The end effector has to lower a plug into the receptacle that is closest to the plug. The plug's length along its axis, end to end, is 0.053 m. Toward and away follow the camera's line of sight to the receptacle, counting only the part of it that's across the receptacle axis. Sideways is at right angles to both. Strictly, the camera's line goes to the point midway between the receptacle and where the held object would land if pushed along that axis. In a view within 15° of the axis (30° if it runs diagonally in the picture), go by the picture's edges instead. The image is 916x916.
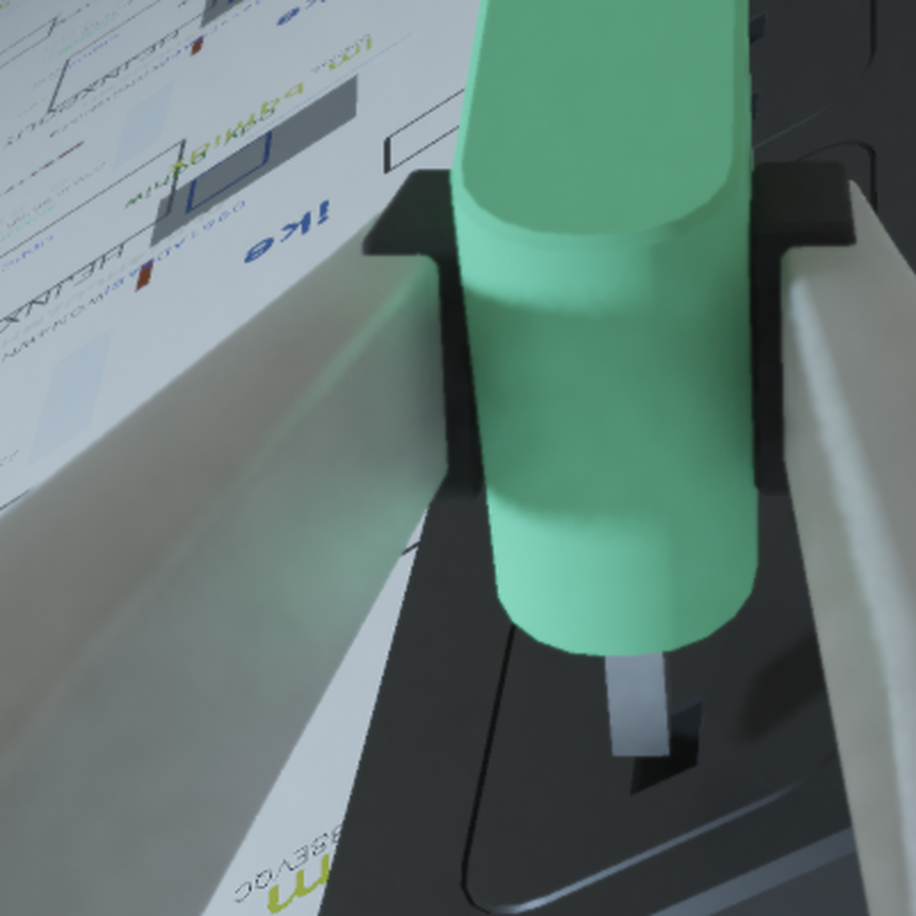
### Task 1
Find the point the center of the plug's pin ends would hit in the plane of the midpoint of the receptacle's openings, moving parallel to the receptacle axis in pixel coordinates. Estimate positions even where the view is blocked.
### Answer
(694, 677)
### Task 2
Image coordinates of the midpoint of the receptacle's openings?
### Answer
(678, 650)
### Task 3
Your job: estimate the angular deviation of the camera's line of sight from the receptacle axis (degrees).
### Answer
60°
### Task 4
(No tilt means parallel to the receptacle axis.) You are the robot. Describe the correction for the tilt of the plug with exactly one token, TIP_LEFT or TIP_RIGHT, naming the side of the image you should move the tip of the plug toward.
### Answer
TIP_RIGHT
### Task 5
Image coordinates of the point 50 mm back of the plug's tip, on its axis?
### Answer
(610, 65)
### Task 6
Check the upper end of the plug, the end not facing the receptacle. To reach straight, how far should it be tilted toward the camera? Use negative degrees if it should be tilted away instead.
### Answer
-22°
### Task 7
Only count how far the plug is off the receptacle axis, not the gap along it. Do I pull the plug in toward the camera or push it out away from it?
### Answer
Push it out away from the camera, 4.8 mm.
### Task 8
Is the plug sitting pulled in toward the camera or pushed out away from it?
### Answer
Pulled in toward the camera, 4.8 mm.
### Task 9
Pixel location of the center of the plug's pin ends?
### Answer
(648, 616)
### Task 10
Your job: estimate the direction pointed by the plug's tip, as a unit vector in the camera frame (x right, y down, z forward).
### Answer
[0.01, 0.82, 0.57]
